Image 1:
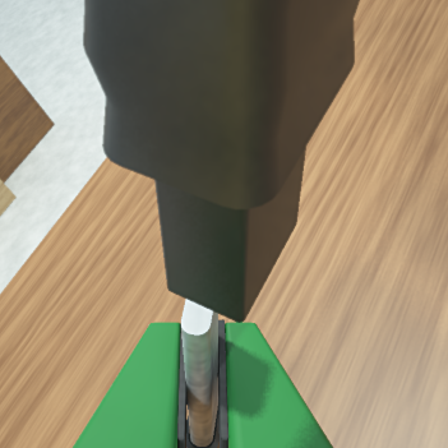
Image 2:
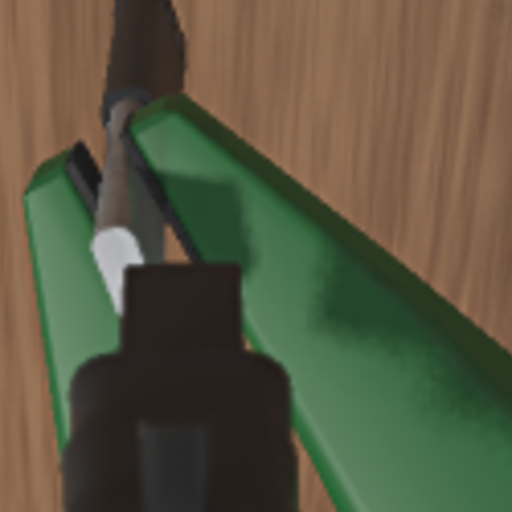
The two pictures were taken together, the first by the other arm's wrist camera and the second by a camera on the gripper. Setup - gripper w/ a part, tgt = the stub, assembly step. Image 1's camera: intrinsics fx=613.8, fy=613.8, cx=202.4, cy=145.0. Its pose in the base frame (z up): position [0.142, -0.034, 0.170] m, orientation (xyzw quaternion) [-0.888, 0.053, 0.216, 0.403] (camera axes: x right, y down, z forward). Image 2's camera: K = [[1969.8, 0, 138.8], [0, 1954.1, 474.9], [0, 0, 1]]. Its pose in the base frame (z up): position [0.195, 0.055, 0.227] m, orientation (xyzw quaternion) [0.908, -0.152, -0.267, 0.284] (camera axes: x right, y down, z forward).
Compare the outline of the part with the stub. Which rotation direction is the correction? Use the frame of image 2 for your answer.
Counterclockwise
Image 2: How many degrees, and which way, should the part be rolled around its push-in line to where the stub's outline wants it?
19° counterclockwise.
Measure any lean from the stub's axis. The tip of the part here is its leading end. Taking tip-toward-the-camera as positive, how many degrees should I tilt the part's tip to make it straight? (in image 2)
-2 degrees
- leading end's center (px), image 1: (234, 255)
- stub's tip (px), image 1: (200, 301)
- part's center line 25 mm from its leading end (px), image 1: (238, 34)
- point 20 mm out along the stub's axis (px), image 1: (194, 172)
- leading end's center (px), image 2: (183, 347)
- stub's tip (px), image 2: (127, 279)
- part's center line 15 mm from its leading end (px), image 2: (182, 459)
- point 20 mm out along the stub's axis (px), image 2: (116, 405)
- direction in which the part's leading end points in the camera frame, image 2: [0.02, -0.52, 0.85]
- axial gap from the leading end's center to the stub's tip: 11 mm
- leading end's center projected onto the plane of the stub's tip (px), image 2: (185, 282)
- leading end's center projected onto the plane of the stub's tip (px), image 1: (233, 318)
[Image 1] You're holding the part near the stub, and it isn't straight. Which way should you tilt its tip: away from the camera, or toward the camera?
toward
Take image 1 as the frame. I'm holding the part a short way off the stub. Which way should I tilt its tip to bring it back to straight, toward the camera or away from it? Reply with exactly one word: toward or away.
toward
